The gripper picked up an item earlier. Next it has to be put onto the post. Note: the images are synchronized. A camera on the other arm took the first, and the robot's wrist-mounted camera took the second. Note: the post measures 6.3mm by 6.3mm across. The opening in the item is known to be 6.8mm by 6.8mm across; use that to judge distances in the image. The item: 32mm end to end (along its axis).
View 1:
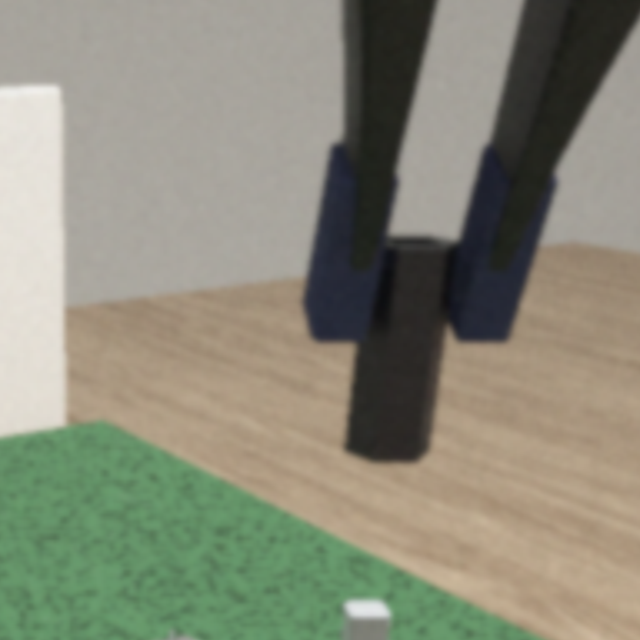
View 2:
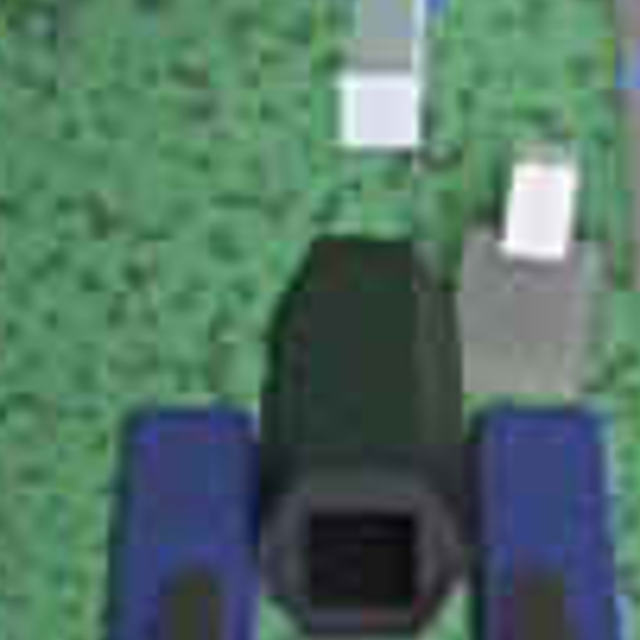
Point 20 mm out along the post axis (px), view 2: [370, 205]
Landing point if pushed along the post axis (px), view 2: [376, 159]
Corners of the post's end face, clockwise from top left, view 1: [343, 602], [381, 601], [390, 616], [352, 617]
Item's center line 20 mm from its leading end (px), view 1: [402, 324]
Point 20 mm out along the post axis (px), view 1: [376, 495]

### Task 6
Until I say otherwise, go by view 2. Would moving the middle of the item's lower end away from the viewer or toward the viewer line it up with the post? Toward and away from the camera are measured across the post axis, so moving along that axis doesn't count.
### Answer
Toward

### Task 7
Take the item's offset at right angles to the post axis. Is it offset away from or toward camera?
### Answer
Away
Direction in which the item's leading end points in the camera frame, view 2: [0.01, -0.49, 0.87]
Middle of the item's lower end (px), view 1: [386, 452]
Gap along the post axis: 28.4 mm
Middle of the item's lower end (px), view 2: [363, 308]

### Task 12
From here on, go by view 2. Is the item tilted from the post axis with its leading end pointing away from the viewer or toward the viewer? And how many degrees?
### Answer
0°
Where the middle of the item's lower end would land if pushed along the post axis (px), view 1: [371, 619]
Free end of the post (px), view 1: [367, 609]

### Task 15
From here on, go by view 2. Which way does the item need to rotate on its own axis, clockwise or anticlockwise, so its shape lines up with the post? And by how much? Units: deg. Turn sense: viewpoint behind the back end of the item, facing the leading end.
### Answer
1° anticlockwise
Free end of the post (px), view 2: [379, 110]
